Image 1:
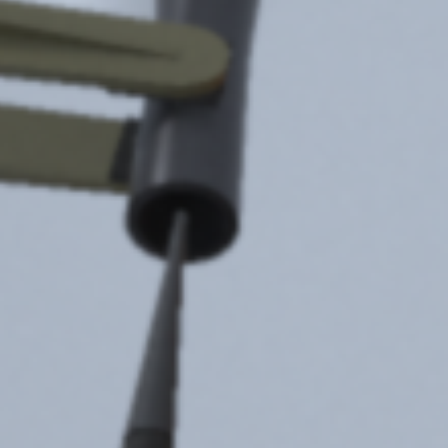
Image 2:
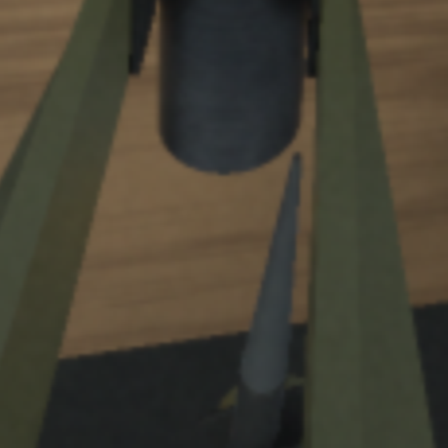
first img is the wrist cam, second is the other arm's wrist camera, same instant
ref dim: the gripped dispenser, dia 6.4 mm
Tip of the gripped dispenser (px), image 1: (182, 215)
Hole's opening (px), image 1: (182, 224)
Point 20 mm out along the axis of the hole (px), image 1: (171, 323)
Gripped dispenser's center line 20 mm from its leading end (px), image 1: (165, 327)
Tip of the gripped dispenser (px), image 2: (297, 156)
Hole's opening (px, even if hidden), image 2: (230, 114)
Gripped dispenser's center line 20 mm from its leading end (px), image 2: (278, 274)
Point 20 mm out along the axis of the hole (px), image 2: (225, 233)
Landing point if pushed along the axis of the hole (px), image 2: (300, 113)
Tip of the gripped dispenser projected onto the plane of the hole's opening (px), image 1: (186, 182)
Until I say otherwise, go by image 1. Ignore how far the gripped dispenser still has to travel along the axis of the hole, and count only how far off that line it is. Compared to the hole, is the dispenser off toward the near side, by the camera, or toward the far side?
Toward the near side, 8.6 mm.
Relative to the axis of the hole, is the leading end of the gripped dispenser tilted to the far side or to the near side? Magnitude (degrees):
Near side, 4°
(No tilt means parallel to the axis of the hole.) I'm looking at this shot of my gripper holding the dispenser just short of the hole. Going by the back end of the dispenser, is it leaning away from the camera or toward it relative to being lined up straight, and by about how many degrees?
Away from the camera, 4°
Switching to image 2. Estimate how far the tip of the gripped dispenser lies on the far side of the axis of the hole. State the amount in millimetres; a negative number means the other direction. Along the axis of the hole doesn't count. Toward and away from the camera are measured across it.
+0.1
